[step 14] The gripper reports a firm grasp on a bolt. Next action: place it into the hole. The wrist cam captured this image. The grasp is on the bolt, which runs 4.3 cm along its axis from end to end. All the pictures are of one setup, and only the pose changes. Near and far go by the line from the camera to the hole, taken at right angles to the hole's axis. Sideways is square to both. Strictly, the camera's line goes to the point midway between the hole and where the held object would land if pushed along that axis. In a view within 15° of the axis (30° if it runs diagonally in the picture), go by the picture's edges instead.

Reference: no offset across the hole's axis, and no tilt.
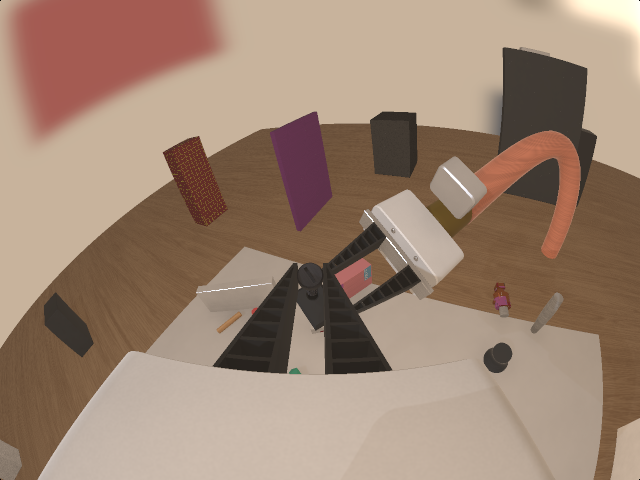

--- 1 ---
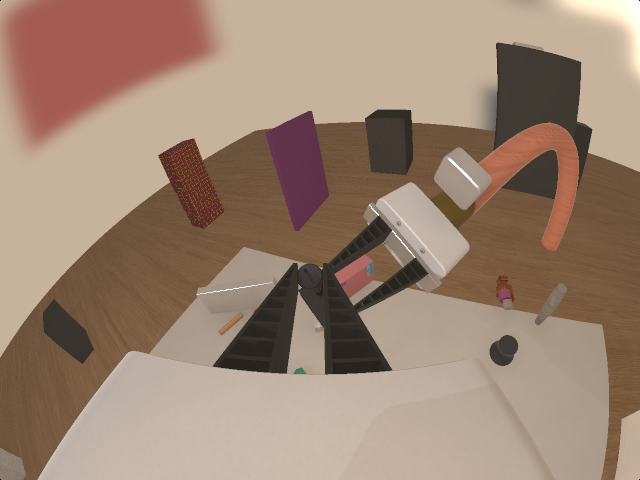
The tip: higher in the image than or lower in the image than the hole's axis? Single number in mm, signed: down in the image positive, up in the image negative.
-0.3
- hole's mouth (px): (320, 289)

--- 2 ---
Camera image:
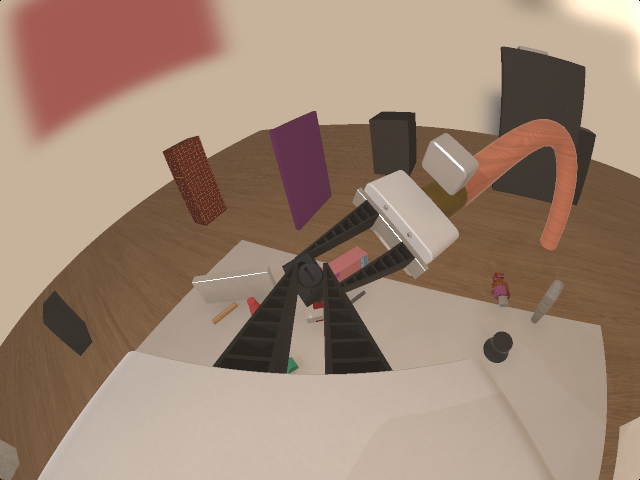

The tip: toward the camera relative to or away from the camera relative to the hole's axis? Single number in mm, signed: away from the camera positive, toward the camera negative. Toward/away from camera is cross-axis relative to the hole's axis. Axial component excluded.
-20.8
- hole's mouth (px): (303, 266)

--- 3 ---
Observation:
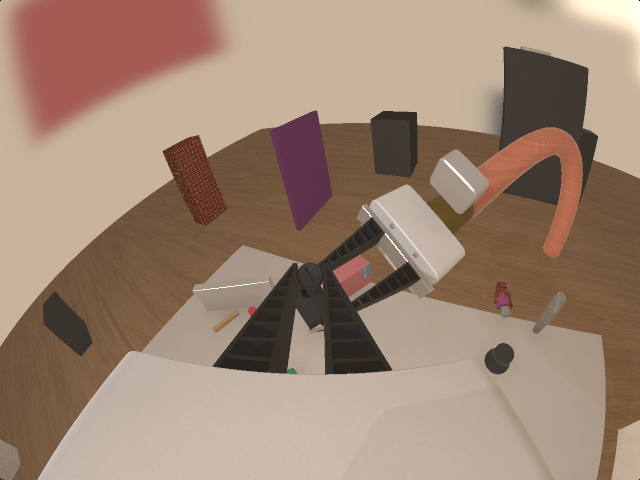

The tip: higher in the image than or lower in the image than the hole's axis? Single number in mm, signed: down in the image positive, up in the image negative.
0.3
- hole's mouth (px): (307, 291)

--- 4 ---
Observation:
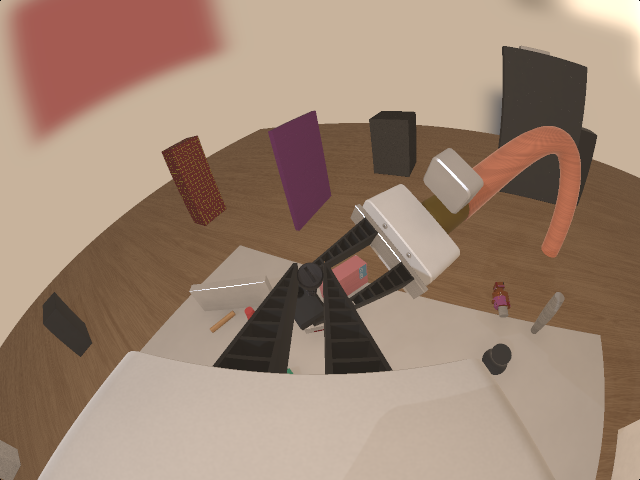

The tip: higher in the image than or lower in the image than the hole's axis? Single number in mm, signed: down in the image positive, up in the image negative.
0.3
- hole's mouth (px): (298, 291)

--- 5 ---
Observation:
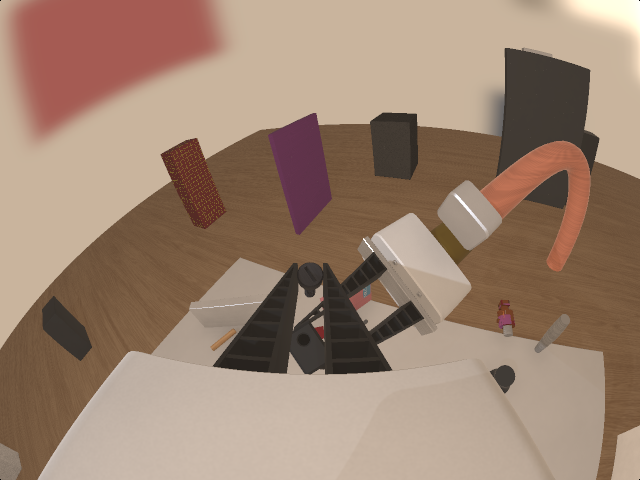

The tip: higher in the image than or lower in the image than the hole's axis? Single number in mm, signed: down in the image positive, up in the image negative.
-34.4
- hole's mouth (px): (303, 339)

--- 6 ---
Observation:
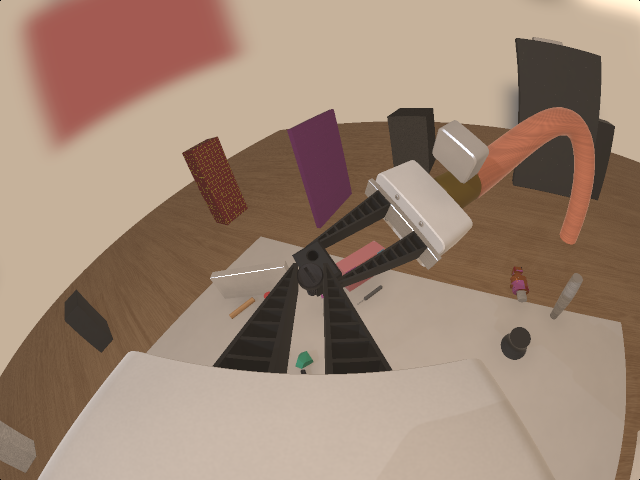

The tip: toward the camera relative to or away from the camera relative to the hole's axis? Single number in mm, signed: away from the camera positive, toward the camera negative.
-26.2
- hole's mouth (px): (312, 255)

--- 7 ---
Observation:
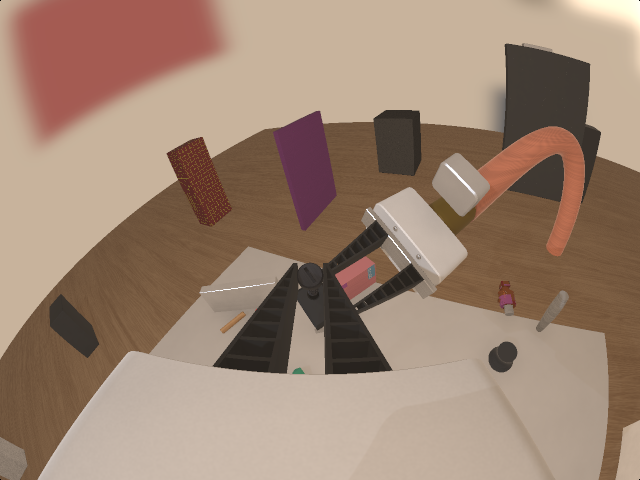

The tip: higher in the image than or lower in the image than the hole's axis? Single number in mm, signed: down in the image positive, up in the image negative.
-0.1
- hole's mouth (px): (313, 293)
